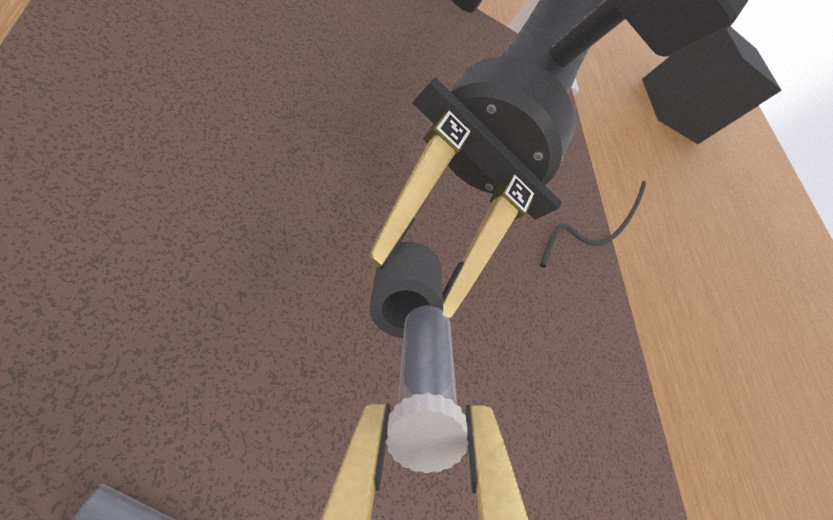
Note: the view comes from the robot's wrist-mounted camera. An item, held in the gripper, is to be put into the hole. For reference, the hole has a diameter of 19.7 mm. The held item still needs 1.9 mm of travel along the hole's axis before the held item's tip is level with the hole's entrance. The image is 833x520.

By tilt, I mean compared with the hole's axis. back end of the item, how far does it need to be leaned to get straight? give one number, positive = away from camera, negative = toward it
+8°
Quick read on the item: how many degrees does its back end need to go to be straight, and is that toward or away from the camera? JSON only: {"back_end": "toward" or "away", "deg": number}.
{"back_end": "away", "deg": 8}
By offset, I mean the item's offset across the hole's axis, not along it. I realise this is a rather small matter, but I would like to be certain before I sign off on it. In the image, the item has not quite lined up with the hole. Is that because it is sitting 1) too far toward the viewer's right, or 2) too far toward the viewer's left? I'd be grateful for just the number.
1
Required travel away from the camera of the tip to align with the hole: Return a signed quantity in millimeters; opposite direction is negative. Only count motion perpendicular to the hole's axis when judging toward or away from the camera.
-5
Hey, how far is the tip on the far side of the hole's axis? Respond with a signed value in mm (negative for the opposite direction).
5
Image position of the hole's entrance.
[406, 310]
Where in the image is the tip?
[427, 324]
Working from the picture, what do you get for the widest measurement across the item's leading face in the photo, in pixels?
41 px
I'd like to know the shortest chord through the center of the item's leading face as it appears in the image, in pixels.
35 px
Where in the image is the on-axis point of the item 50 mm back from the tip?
[427, 411]
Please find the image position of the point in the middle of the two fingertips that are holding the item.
[427, 409]
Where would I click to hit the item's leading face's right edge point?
[447, 325]
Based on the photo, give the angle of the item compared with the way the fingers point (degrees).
3°
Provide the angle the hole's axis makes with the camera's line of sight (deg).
38°
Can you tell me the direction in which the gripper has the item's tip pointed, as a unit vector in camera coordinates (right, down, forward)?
[0.02, -0.40, 0.92]
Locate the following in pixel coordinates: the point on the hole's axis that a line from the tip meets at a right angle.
[406, 313]
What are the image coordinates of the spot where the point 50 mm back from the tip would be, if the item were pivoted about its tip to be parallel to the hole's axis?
[426, 426]
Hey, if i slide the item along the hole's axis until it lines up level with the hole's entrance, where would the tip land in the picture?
[427, 321]
